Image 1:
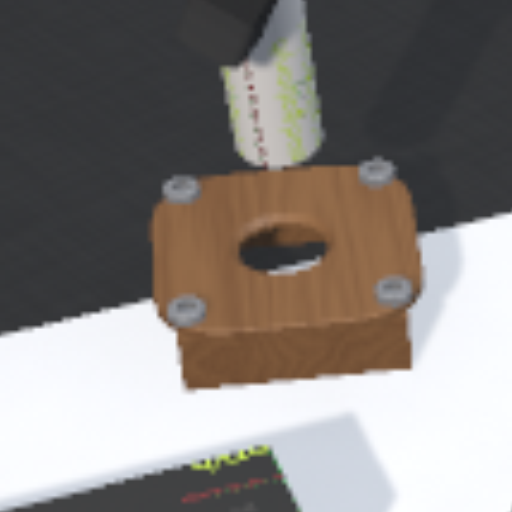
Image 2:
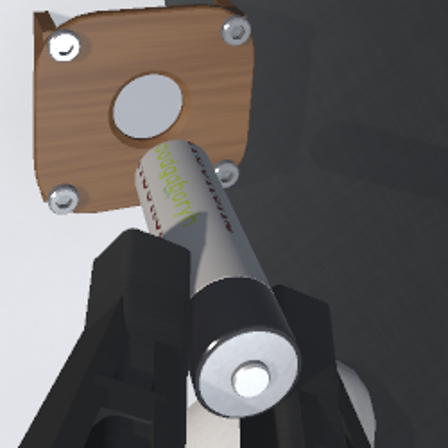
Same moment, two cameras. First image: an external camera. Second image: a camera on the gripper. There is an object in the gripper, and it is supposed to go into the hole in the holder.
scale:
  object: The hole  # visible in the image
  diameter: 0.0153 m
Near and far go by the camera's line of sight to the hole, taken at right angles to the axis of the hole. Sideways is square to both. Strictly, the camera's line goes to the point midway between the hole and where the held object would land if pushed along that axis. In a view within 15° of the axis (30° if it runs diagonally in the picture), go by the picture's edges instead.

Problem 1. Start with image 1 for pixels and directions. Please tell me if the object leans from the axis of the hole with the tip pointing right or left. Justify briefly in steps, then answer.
Tip at (279, 140)
20 mm back along its center line: (263, 46)
If it were straight, that would be at (267, 36)
The difference has a component of 5.0 px left
At about 6.3 px/mm, that's 5.0 / 6.3 = 0.8 mm
Its back end leans asin(0.8 / 20) = 2° that way, so its tip points right
So: right

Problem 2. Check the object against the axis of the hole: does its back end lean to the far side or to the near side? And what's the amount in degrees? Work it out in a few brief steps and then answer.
If it were straight, the object would be seen about 57° from end-on
It's seen about 50° from end-on
Its back end leans 57 - 50 = 7° to the near side, so its tip points to the far side
So: 7° to the near side

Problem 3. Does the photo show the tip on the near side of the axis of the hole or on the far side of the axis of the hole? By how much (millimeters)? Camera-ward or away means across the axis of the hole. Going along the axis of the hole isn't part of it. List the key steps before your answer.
Image 1: tip at (279, 140), hole at (282, 243)
Image 2: tip at (173, 174), hole at (150, 110)
Let g be the gap along the axis, d the offset away from image 1's camera, and s the offset to the right in image 1
s ≈ 1.4 mm
In image 1 it looks 16.9 mm out along the axis: 0.82 g + 0.58 d = 16.9
In image 2 it looks -2.8 mm across the axis (right is positive): 0.87 d - 0.5 s = -2.8
Solving: g = 22.3 mm, d = -2.4 mm
So: 2.4 mm to the near side
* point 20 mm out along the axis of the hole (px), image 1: (271, 145)
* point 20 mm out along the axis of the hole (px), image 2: (181, 159)
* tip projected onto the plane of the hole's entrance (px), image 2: (139, 117)
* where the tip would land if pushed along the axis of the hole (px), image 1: (291, 250)
